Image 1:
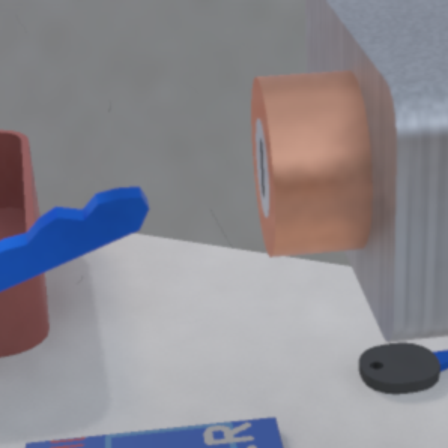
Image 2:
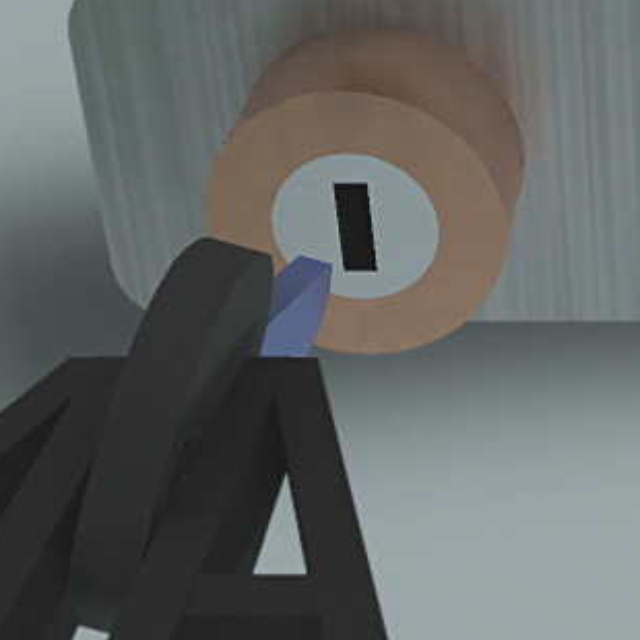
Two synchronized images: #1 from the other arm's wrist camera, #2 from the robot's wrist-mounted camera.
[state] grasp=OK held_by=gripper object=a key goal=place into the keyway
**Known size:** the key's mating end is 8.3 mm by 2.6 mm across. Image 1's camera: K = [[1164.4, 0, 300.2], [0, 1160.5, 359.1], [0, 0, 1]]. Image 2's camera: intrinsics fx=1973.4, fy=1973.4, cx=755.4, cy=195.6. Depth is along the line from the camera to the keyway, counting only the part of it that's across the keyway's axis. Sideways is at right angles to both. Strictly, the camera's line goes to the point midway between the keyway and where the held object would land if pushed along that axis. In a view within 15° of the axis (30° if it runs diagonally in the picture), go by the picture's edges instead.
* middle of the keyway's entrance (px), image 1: [262, 168]
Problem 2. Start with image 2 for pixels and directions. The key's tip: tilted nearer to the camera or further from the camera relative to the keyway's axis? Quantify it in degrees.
further, 21°
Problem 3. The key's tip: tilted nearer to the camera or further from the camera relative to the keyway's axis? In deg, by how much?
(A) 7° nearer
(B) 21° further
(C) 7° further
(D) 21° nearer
B
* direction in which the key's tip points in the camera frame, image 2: [-0.04, -0.12, 0.99]
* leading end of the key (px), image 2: [309, 304]
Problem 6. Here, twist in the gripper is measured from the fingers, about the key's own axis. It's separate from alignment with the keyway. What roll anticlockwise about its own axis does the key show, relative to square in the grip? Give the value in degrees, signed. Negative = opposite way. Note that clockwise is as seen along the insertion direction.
-17
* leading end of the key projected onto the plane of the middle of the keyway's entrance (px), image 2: [350, 196]
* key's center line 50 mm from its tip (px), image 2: [135, 475]
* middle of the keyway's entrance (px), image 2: [355, 227]
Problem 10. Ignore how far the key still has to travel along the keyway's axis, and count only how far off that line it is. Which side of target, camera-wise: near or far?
Near.
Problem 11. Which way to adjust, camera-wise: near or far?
Far.
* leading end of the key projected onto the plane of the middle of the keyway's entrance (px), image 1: [263, 187]
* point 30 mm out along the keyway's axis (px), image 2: [279, 431]
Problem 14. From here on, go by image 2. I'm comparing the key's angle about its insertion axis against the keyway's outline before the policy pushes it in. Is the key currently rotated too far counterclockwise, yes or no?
No.
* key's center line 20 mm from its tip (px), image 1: [21, 252]
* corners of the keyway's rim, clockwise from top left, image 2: [332, 182], [367, 182], [377, 270], [343, 270]
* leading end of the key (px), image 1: [144, 197]
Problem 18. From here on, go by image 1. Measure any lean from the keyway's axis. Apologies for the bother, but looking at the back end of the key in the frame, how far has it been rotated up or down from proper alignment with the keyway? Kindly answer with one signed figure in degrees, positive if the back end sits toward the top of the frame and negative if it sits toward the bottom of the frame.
-19°
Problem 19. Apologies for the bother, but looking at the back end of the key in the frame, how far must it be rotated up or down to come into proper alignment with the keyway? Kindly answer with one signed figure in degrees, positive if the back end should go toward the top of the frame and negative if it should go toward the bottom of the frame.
+19°
